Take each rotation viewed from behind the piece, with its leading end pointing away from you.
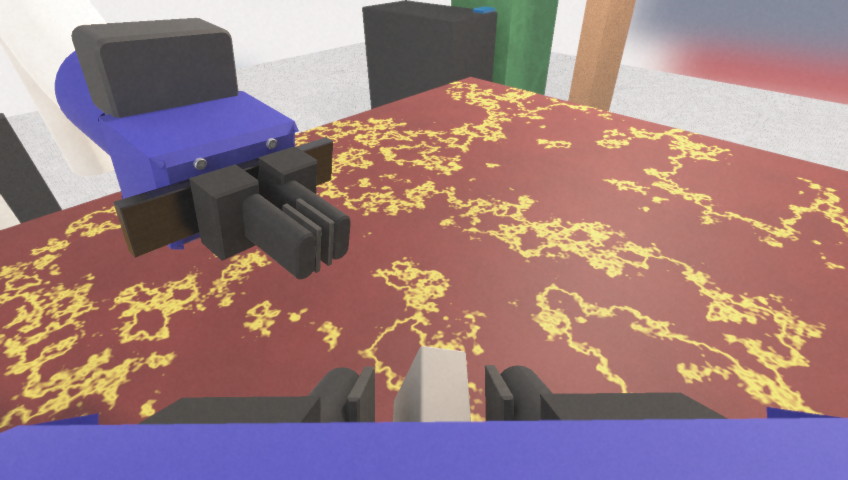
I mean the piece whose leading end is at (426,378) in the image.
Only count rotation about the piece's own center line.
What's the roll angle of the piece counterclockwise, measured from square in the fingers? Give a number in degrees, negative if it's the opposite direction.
-15
